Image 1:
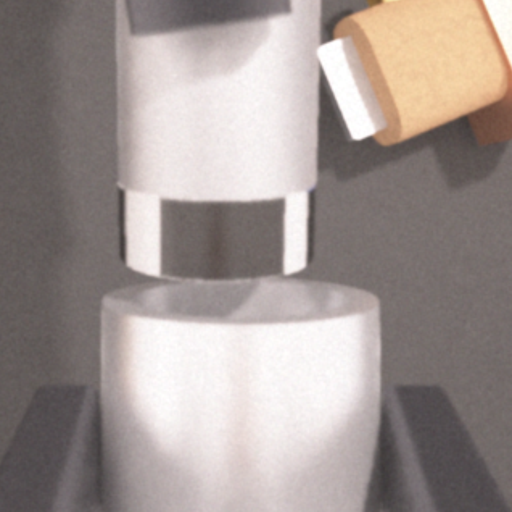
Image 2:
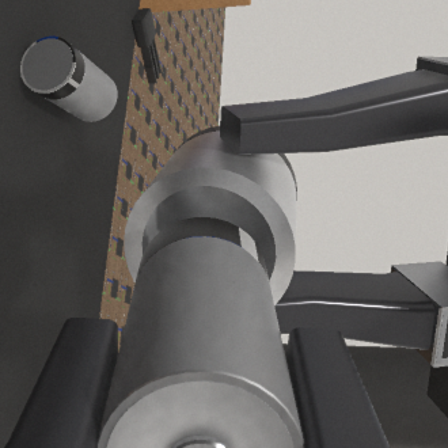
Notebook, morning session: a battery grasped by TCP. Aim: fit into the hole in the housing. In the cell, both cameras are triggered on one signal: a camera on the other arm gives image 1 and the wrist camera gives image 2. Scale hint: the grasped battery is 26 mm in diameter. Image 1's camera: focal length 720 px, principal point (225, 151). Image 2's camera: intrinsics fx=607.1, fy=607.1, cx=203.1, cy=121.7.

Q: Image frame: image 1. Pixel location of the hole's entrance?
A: (240, 296)

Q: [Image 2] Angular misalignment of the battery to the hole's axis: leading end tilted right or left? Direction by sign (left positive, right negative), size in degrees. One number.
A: 8.3

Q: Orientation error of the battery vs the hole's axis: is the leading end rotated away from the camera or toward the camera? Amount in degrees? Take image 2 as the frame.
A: 2.8° away

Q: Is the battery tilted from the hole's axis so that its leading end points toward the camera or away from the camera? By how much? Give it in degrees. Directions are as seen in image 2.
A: 2.8° away

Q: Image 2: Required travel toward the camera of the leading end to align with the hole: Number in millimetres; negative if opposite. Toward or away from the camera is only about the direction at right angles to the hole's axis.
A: 3

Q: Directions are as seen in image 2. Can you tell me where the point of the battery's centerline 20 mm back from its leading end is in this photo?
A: (202, 330)

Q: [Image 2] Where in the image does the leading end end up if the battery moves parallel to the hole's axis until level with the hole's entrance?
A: (206, 264)

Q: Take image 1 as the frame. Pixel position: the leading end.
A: (216, 254)

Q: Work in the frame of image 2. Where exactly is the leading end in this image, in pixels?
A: (202, 276)

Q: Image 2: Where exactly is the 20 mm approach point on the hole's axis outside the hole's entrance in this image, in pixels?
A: (191, 297)

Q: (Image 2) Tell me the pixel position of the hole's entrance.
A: (207, 250)

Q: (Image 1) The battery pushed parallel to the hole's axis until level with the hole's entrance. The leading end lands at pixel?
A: (216, 296)

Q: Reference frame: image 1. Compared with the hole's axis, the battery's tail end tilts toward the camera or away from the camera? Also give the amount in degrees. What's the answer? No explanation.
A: 8.8° toward

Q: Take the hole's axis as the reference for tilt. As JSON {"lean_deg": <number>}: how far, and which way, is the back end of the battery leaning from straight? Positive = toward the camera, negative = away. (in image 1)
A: {"lean_deg": 8.8}
